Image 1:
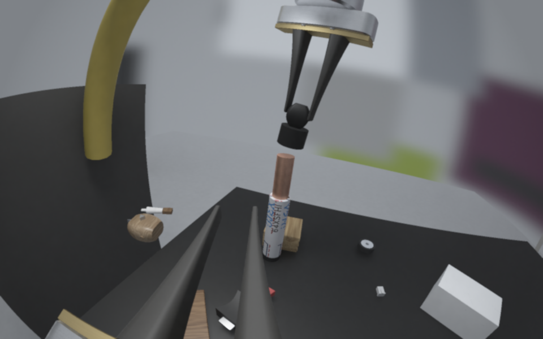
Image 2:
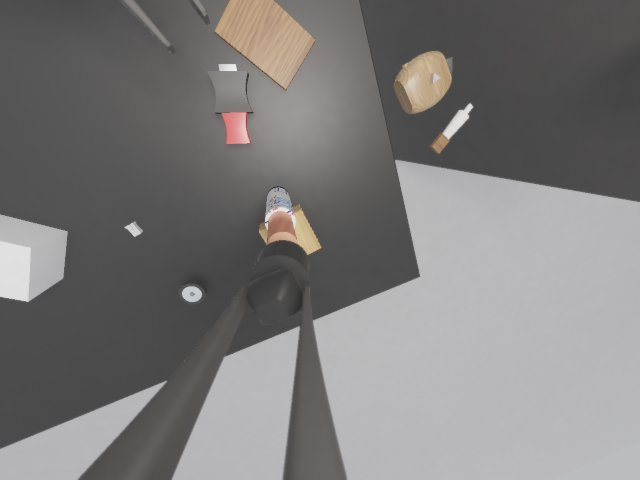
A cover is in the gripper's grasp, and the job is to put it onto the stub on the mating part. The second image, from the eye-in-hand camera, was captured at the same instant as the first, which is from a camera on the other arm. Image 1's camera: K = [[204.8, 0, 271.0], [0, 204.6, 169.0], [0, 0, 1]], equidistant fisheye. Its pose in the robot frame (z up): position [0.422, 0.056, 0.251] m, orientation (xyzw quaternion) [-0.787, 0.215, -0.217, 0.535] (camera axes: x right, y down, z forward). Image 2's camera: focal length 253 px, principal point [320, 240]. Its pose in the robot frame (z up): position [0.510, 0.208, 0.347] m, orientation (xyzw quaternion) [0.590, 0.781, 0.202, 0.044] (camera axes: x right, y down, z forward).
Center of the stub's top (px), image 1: [285, 155]
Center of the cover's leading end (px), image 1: [290, 144]
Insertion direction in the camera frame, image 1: [-0.11, 0.94, 0.33]
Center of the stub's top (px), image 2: [282, 246]
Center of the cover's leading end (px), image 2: [283, 263]
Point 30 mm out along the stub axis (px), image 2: [284, 267]
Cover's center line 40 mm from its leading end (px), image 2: [274, 301]
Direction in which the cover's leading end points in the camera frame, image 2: [-0.02, -0.38, 0.93]
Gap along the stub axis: 12.7 mm
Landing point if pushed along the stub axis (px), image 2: [283, 254]
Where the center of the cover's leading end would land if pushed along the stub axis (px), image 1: [288, 154]

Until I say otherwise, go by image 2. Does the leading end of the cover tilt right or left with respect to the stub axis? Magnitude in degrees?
Right, 8.6 degrees

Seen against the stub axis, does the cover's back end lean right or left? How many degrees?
Left, 8.6 degrees

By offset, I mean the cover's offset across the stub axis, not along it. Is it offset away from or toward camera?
Away

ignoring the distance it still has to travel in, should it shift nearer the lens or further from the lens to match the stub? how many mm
nearer the lens, 6.3 mm
